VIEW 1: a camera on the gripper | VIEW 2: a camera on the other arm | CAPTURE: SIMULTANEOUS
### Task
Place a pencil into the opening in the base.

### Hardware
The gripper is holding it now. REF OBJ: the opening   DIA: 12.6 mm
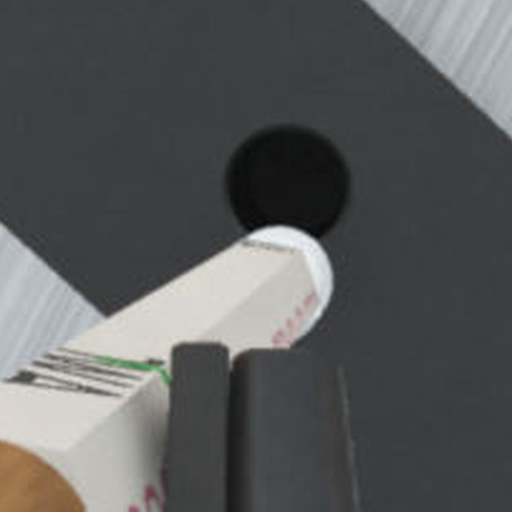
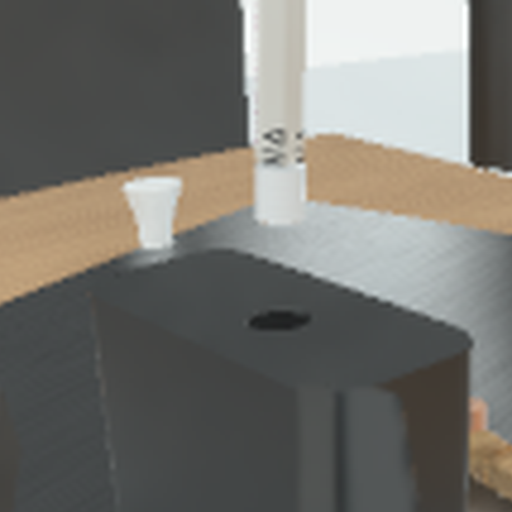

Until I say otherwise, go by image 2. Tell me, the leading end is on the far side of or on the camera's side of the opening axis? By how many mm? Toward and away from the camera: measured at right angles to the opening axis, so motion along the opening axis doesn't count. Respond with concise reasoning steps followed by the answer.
Leading end at (280, 222), opening at (278, 319)
Gap along the axis ≈ 18.6 mm
Pushed straight in, it lands at (284, 305)
Its miss has a component of 12.9 px away from the camera
Scale that way ≈ 1.66 px/mm
Offset = 12.9 / 1.66 = 7.8 mm
Answer: Far side, 7.8 mm

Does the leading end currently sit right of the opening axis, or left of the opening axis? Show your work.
Leading end at (280, 222), opening at (278, 319)
Gap along the axis ≈ 18.6 mm
Pushed straight in, it lands at (284, 305)
Its miss has a component of 6.3 px right
Scale that way ≈ 4.77 px/mm
Offset = 6.3 / 4.77 = 1.3 mm
Answer: Right

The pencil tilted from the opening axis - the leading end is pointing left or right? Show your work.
Leading end at (280, 222)
30 mm back along its center line: (280, 79)
If it were straight, that would be at (273, 79)
The difference has a component of 7.2 px right
At about 5.03 px/mm, that's 7.2 / 5.03 = 1.4 mm
Its back end leans asin(1.4 / 30) = 3° that way, so its leading end points left
Answer: Left

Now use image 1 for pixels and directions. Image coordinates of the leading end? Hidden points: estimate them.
(280, 279)

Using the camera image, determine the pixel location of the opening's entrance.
(287, 189)

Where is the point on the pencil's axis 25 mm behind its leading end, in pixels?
(251, 305)

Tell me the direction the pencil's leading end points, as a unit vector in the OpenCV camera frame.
[0.09, -0.19, 0.98]

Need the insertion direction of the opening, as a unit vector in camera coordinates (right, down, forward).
[0.05, -0.19, 0.98]

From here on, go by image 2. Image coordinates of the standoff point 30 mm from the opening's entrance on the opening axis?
(271, 178)

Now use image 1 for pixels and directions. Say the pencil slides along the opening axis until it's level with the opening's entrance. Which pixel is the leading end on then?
(288, 264)
